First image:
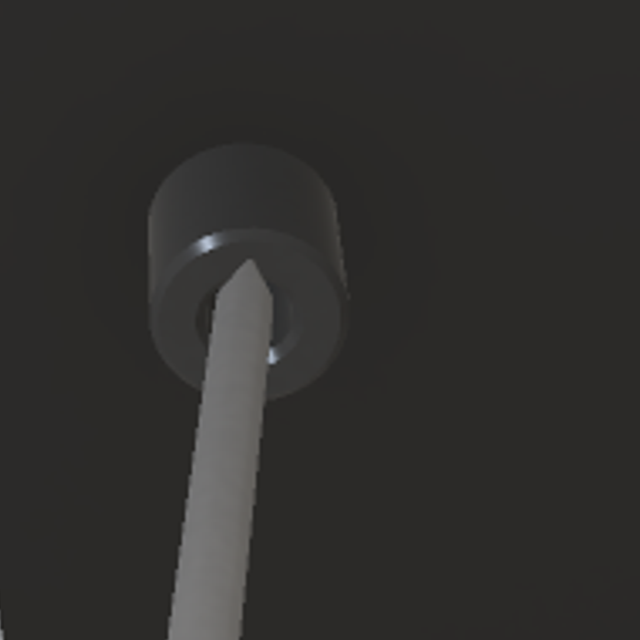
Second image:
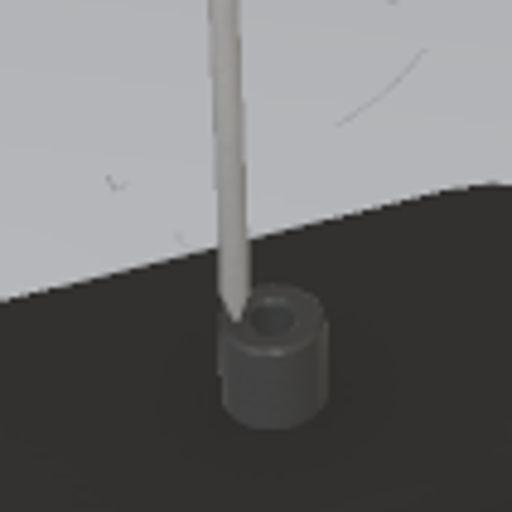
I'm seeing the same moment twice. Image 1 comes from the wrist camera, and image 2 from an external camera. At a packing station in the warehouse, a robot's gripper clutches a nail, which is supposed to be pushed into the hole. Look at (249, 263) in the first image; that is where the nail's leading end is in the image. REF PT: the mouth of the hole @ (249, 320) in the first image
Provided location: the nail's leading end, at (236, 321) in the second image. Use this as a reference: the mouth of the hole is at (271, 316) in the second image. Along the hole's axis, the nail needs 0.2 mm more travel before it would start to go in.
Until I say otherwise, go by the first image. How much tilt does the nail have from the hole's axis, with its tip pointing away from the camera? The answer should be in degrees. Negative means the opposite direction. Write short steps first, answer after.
If it were straight, the nail would be seen about 29° from end-on
It's seen about 28° from end-on
Its rear end leans 29 - 28 = 1° toward the camera, so its tip points away from the camera
So: 1

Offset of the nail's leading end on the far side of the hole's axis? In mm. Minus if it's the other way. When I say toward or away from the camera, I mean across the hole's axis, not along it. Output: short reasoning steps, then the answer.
The first image: tip at (249, 263), hole at (249, 320)
The second image: tip at (236, 321), hole at (271, 316)
Let g be the gap along the axis, d the offset away from the first image's camera, and s the offset to the right in the first image
s ≈ 0.2 mm
In the first image it looks -2.4 mm out along the axis: 0.51 g + 0.86 d = -2.4
In the second image it looks -0.2 mm out along the axis: 0.75 g + 0.17 d + 0.64 s = -0.2
Solving: g = 0.2 mm, d = -2.9 mm
So: -2.9

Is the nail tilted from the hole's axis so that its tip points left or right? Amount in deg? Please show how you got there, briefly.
Tip at (249, 263)
20 mm back along its center line: (217, 530)
If it were straight, that would be at (270, 540)
The difference has a component of 53.0 px left
At about 28.26 px/mm, that's 53.0 / 28.26 = 1.9 mm
Its rear end leans asin(1.9 / 20) = 5° that way, so its tip points right
So: right, 5°

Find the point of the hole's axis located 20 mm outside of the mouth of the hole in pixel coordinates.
(270, 605)

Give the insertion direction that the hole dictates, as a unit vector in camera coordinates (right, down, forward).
[0.03, -0.40, 0.92]

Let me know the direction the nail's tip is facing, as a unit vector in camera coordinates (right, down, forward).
[0.13, -0.38, 0.91]

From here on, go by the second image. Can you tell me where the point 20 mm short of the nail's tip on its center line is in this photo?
(229, 145)

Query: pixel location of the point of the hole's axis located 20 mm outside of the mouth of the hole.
(265, 124)

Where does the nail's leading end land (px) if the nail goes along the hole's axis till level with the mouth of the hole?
(236, 322)

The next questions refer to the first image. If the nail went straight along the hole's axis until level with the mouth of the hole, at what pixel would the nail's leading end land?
(249, 261)
